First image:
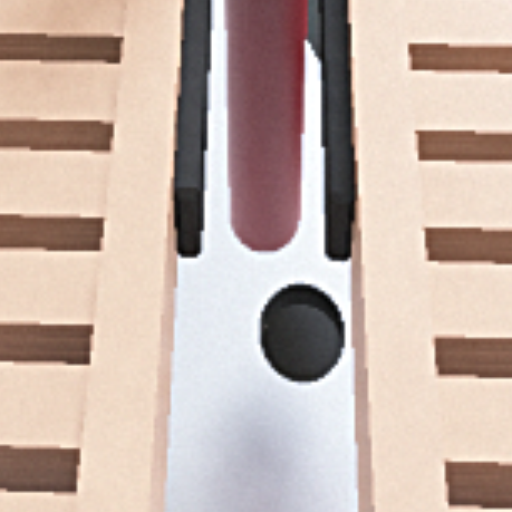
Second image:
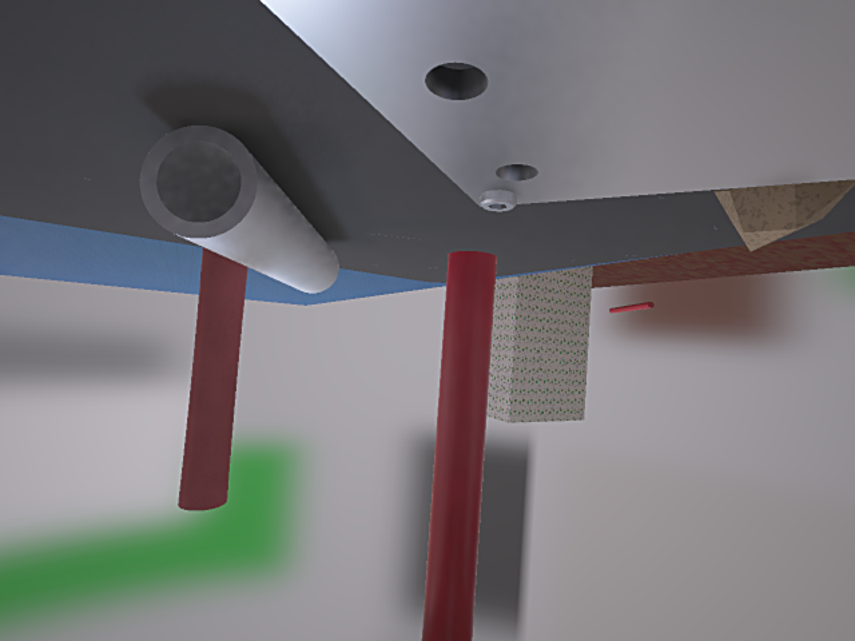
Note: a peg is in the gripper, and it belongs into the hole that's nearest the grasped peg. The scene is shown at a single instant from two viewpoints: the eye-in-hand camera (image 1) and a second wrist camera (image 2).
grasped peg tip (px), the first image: [264, 213]
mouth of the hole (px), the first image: [301, 331]
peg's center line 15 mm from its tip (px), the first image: [265, 100]
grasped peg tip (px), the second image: [472, 256]
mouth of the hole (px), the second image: [456, 82]
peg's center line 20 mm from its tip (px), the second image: [459, 444]
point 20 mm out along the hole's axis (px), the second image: [443, 263]
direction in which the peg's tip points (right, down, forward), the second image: [0.07, -1.00, 0.04]
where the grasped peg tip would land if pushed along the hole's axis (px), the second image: [484, 84]
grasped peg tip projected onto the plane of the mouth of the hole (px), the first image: [263, 332]
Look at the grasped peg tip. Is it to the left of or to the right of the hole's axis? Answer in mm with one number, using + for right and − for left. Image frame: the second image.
3.0
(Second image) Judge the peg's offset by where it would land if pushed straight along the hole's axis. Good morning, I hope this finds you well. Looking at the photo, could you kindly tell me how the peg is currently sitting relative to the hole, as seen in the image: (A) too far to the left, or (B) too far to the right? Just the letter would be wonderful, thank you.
B
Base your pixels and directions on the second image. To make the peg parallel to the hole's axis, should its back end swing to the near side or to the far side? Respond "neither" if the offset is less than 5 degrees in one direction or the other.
neither
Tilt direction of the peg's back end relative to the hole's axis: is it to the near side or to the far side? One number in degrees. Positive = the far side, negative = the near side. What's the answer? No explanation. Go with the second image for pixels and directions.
0
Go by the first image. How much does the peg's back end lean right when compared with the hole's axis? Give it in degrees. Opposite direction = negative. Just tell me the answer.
0
